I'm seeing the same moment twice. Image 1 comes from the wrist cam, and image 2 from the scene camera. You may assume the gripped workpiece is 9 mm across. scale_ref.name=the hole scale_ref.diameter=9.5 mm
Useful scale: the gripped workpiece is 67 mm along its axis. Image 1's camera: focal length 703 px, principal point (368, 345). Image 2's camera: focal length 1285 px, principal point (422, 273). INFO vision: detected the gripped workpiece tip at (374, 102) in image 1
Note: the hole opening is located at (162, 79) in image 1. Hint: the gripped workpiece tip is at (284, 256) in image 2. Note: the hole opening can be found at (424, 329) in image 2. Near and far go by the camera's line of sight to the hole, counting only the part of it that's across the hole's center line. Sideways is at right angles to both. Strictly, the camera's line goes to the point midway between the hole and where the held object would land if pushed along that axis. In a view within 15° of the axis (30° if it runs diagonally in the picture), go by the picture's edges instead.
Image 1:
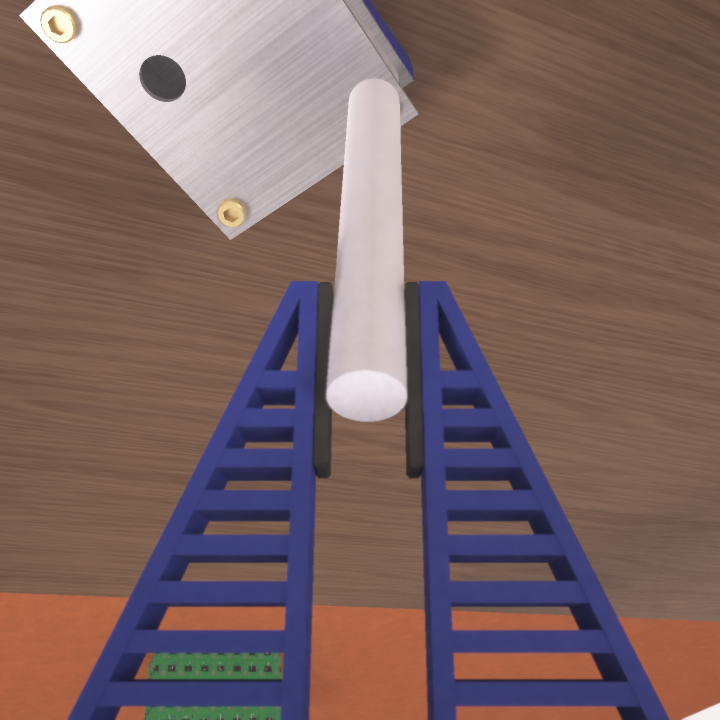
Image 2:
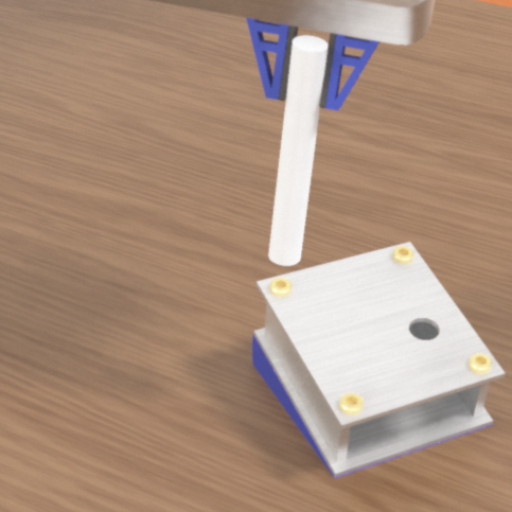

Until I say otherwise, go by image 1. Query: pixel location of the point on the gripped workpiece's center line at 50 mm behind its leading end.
(369, 293)

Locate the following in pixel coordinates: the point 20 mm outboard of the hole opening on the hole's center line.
(137, 115)

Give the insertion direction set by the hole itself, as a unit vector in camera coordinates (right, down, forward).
[0.00, -0.62, 0.78]

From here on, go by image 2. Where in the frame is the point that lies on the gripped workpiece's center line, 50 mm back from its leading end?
(303, 102)

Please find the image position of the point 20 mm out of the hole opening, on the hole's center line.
(433, 281)

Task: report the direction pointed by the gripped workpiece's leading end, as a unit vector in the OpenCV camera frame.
[-0.16, 0.81, 0.57]

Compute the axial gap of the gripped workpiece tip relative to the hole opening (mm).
22.1 mm

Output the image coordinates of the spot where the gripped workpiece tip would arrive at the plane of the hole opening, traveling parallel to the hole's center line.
(280, 310)

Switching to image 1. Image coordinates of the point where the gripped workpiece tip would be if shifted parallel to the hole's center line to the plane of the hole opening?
(373, 64)

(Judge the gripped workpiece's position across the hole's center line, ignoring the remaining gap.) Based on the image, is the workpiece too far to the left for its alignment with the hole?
No

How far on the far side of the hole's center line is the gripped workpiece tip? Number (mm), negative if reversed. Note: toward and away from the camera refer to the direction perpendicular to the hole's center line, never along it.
-20.4

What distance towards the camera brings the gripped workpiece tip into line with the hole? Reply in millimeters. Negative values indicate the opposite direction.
-20.4

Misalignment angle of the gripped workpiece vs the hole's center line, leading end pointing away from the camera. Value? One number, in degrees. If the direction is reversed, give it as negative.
-7.7

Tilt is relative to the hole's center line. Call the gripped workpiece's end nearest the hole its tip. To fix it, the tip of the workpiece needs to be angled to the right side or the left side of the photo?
It needs to be angled to the right side.

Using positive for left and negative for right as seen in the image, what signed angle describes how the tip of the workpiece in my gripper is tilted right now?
2.3°

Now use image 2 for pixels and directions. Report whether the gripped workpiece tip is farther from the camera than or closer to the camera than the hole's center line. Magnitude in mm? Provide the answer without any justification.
farther, 0.2 mm
